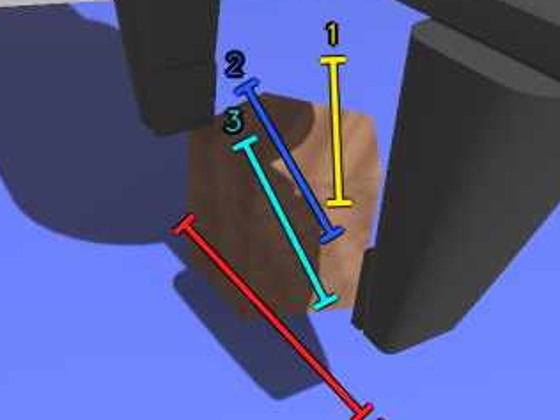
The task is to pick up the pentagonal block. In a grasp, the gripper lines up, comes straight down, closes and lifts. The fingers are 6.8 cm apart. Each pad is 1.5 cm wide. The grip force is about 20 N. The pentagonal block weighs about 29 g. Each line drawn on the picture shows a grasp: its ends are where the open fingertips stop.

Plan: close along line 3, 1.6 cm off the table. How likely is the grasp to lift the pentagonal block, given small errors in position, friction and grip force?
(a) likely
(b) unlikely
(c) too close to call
a
